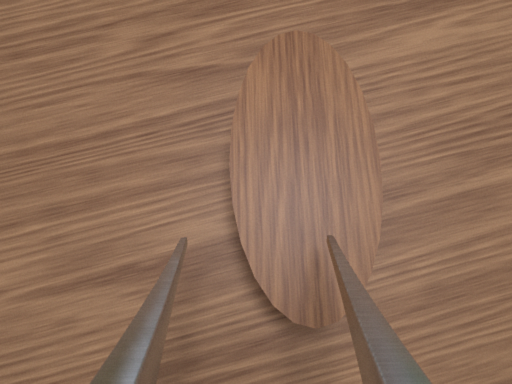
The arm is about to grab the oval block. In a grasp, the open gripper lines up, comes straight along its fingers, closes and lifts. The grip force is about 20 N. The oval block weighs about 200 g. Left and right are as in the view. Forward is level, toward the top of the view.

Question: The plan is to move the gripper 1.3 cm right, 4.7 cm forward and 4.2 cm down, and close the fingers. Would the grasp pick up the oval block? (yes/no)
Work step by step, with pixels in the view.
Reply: Open fingertips: (225, 172) and (330, 171)
Their height above the table: 1.0 cm
Way in: a finger hits the oval block at (342, 195).
Answer: no
